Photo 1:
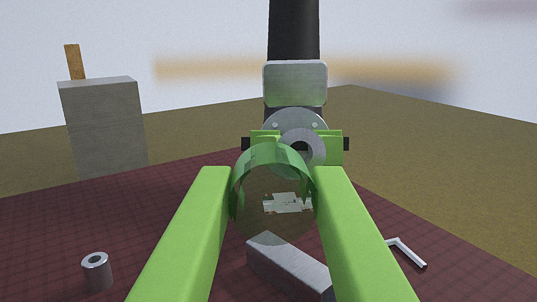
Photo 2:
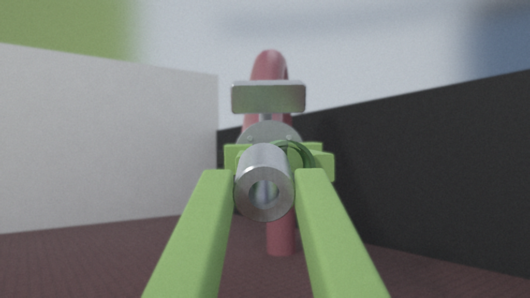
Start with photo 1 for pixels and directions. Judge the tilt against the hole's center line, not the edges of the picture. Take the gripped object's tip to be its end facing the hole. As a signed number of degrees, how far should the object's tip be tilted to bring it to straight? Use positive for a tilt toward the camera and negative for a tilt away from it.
-15°
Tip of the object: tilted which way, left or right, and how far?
2° to the left
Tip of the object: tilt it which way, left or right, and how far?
2° to the right
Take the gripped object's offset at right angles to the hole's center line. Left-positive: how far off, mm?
-14.7 mm
